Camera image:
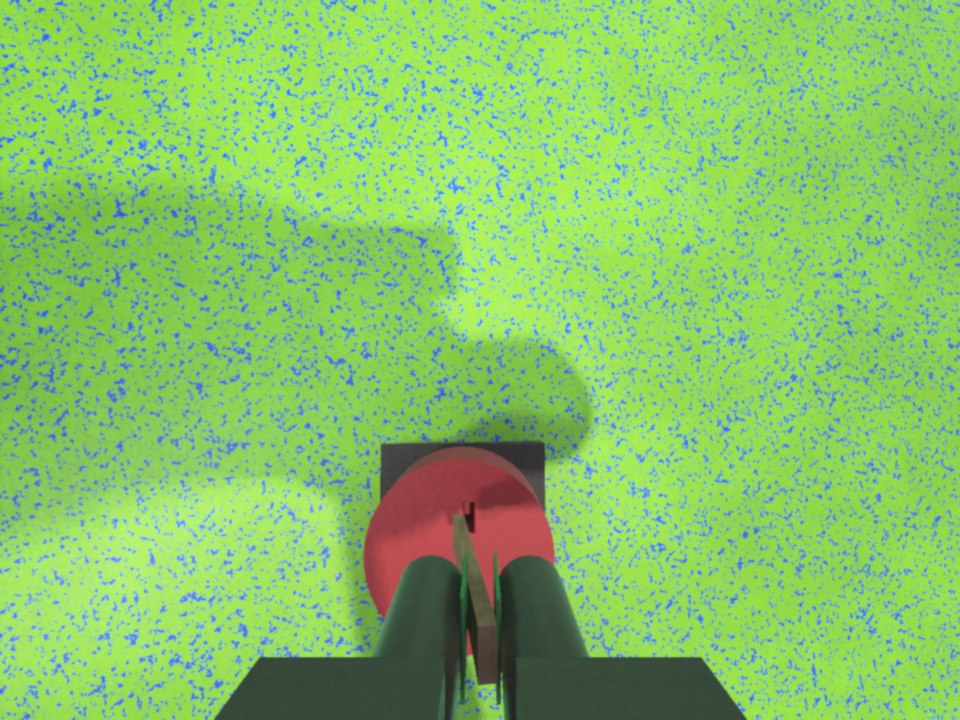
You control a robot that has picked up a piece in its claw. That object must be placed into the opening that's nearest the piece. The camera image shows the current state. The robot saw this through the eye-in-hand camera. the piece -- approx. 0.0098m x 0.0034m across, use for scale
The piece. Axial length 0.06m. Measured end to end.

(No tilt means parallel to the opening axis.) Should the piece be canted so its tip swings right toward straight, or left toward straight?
Right
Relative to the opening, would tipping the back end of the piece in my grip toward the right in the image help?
No
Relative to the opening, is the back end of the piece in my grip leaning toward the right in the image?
Yes
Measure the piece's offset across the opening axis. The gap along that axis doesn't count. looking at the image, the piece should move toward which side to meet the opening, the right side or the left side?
the right side
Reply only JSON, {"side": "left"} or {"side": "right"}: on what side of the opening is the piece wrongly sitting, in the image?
{"side": "left"}
